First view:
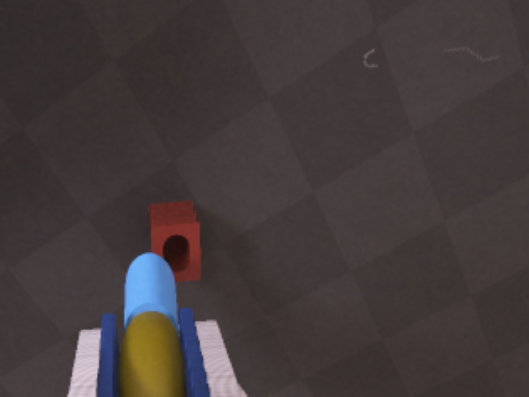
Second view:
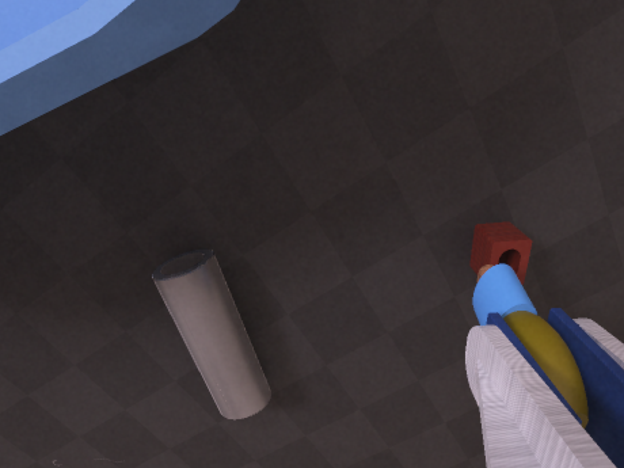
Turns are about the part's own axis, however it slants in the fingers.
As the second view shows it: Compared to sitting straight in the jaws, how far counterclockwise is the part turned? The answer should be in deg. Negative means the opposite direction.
0.2
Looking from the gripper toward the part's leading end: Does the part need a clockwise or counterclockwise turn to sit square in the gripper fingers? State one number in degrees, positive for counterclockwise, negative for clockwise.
-0.2
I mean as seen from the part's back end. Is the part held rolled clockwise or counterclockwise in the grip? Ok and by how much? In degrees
Counterclockwise, 0.2 degrees
